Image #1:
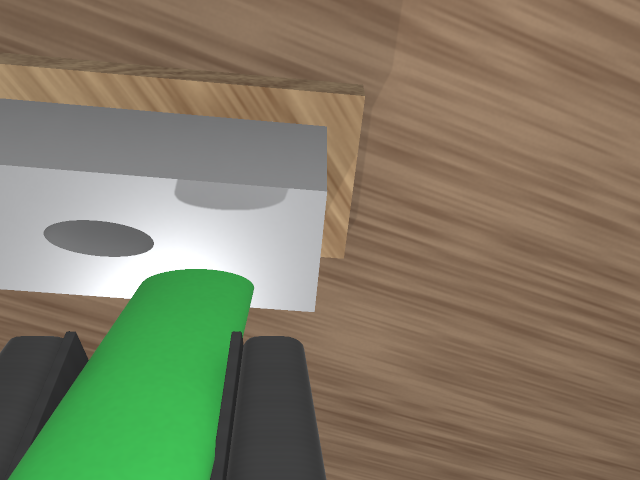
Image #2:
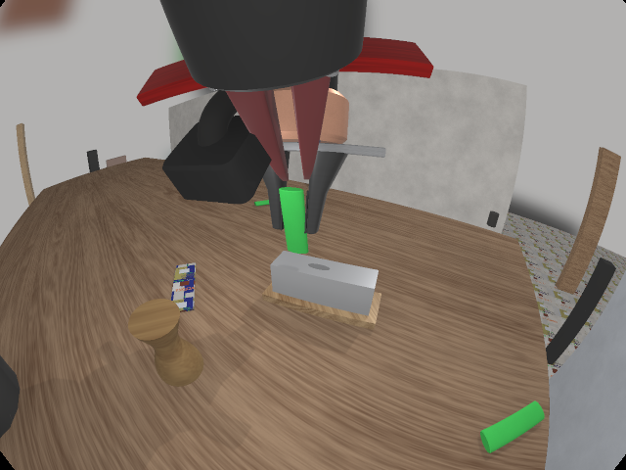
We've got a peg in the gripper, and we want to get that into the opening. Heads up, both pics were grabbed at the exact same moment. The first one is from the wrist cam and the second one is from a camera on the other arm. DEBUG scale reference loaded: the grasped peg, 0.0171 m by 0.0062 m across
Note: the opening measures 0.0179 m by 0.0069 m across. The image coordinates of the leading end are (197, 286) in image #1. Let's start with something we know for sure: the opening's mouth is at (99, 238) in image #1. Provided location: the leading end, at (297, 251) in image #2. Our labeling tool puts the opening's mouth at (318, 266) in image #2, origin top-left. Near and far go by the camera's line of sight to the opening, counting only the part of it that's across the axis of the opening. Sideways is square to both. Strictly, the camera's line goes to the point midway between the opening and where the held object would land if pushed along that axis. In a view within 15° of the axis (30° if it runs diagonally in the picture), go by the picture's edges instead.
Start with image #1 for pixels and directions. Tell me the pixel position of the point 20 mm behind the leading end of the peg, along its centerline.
(164, 358)
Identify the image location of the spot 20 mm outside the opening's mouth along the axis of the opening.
(48, 318)
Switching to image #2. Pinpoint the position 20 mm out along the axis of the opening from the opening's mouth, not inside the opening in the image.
(319, 244)
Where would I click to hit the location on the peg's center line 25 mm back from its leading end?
(294, 225)
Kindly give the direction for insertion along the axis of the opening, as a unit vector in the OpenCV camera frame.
[-0.03, 0.90, 0.43]
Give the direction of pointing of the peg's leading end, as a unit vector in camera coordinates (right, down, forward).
[0.04, 0.80, 0.60]
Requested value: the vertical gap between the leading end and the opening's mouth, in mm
10 mm
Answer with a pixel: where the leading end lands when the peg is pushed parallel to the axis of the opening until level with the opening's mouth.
(298, 261)
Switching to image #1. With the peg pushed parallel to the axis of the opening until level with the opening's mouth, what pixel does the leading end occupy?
(209, 250)
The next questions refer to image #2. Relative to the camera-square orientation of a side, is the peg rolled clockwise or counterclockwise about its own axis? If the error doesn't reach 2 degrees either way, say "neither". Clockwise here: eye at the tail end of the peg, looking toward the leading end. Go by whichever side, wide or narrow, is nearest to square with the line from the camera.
Clockwise
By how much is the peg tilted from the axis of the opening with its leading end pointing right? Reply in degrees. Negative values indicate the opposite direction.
4
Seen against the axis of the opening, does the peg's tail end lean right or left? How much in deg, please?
Left, 4 degrees
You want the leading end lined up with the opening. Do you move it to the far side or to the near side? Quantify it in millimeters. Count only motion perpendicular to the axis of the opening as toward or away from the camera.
Near side, 7 mm
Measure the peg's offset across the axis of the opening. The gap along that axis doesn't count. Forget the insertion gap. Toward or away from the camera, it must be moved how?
Toward the camera
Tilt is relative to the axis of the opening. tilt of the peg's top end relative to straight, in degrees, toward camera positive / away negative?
+11°
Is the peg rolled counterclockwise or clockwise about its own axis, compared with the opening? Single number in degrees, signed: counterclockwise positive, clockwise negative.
5
